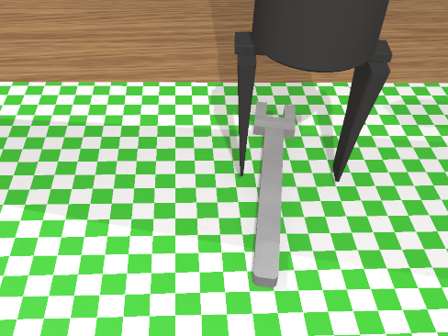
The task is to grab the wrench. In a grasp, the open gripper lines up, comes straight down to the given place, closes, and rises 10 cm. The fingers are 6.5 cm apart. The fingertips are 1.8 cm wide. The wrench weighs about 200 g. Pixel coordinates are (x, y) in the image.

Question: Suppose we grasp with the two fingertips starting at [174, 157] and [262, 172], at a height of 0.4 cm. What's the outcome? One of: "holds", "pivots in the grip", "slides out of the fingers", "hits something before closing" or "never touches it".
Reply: hits something before closing
